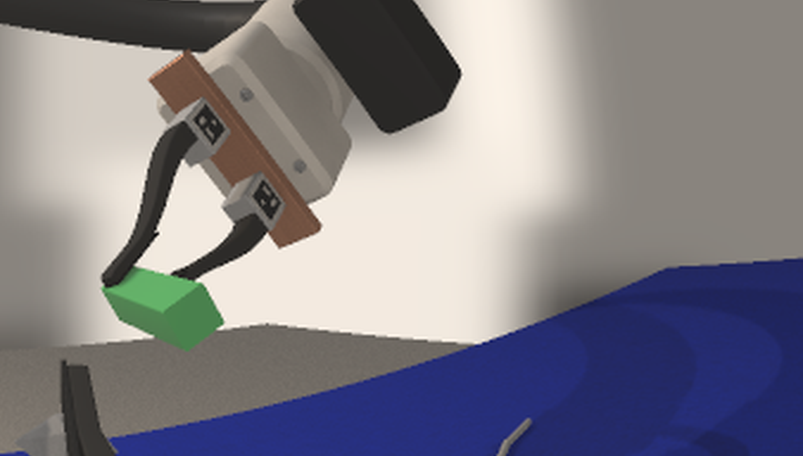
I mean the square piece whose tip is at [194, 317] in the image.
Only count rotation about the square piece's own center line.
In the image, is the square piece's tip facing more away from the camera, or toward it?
toward

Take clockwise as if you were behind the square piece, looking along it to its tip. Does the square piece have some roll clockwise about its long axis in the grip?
no
